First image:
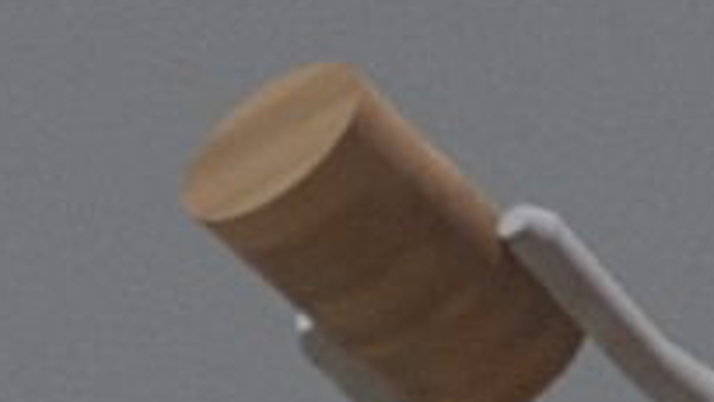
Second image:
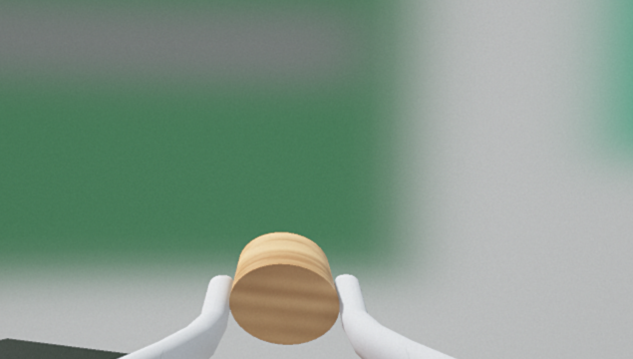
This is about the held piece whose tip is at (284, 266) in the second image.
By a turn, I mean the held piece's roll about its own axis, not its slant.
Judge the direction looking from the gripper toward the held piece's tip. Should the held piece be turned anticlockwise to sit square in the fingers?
Yes
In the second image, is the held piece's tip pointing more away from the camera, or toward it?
Away
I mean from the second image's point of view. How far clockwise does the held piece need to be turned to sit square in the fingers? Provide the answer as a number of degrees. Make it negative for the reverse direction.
-7
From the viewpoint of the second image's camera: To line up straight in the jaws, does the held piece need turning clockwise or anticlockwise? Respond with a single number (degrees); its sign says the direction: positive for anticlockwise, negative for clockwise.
7
